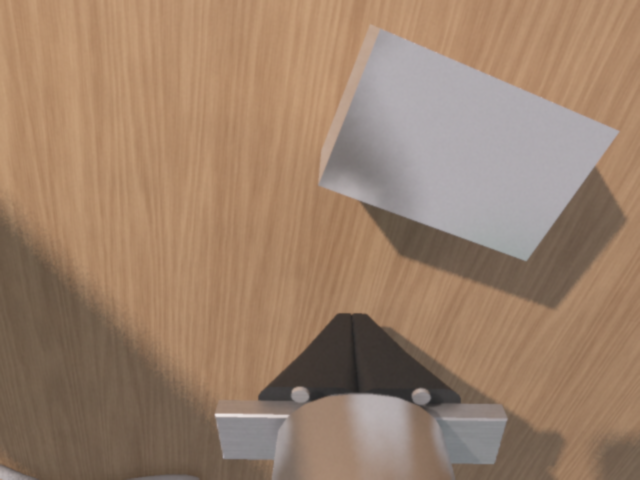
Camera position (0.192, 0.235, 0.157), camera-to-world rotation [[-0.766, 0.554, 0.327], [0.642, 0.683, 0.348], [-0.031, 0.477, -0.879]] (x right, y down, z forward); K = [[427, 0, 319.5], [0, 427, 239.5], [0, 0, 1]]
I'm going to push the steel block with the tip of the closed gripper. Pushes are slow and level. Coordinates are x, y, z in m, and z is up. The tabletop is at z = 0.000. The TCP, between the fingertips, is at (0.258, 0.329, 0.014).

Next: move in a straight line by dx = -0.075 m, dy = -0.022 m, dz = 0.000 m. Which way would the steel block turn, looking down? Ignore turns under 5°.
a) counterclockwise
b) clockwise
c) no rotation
a

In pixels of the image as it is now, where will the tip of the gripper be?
(484, 170)

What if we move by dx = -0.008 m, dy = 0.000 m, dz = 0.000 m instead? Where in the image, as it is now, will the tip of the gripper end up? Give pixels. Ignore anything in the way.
(366, 308)
